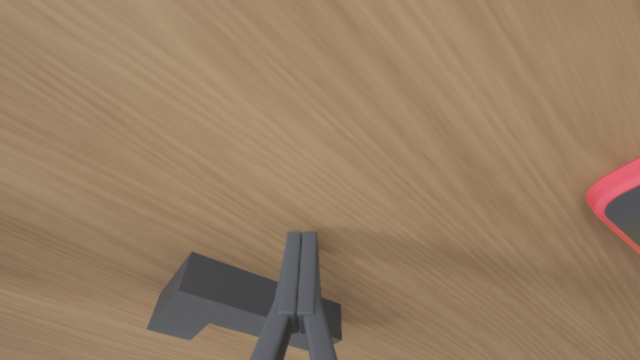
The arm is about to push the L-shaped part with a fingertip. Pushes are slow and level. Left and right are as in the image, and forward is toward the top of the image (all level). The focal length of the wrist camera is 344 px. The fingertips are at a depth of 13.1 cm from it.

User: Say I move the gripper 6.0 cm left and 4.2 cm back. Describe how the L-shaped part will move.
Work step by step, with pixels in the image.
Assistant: The push goes from [303, 243] to [178, 294].
In the image, it goes mostly left.
The center of mass is at [242, 307]. Projected to the push's height, it's at [243, 297].
The push's line passes above the center of mass.
Pushing left, above the center of mass, turns it counterclockwise.
Answer: It slides, and turns counterclockwise by about 40° (seen from above).
